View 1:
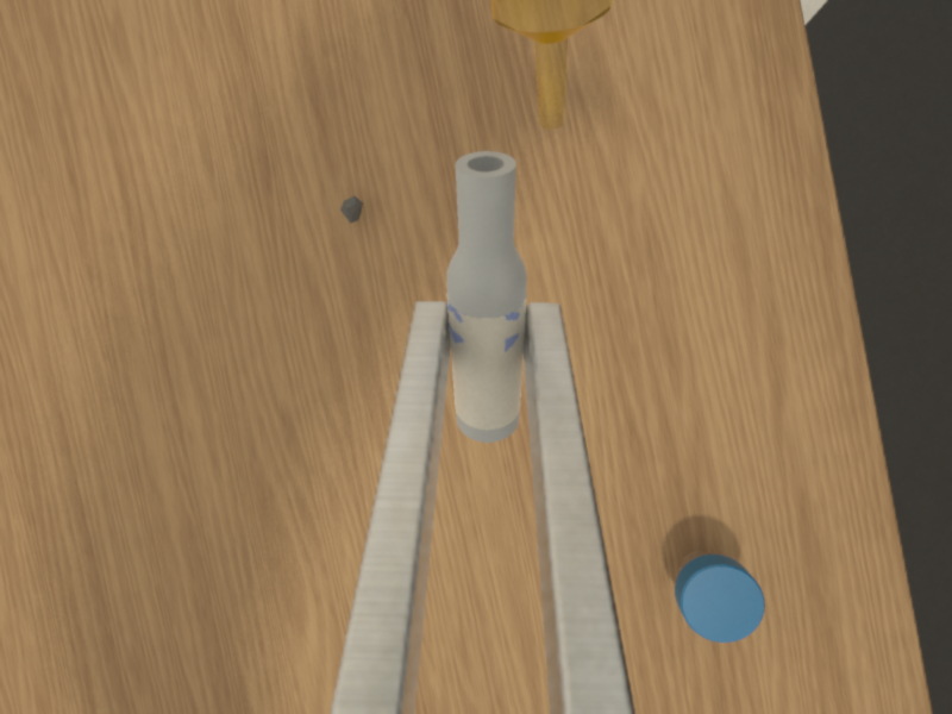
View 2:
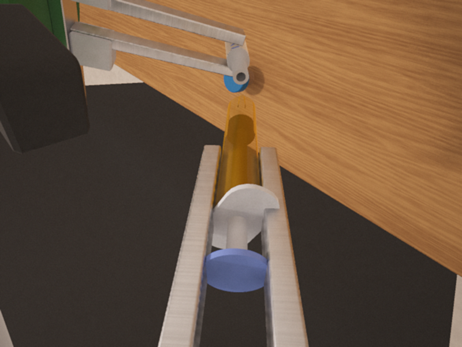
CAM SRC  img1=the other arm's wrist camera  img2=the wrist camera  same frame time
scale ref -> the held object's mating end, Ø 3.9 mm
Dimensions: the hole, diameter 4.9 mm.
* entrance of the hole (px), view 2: (241, 77)
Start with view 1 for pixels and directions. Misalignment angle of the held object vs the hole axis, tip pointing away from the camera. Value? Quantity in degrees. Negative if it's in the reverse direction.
8
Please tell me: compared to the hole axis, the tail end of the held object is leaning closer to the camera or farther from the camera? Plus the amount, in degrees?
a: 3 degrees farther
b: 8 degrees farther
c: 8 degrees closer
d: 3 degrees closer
c
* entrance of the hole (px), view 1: (485, 163)
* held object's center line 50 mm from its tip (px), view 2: (240, 153)
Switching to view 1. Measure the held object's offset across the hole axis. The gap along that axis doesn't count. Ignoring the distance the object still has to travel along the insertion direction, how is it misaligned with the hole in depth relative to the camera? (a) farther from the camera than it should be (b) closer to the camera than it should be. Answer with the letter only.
a
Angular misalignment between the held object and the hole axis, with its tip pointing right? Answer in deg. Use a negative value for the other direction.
5
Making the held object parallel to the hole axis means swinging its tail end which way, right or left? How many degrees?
right, 5 degrees
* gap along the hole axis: 4.0 mm
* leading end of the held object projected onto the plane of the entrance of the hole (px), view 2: (241, 93)
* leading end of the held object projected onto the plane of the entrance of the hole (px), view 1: (549, 153)
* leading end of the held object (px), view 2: (241, 97)
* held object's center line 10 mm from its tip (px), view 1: (551, 41)
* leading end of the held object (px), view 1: (551, 123)
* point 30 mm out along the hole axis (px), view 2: (246, 110)
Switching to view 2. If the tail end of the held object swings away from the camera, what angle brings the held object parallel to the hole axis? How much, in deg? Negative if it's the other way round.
8
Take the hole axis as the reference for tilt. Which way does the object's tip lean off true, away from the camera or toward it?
Away
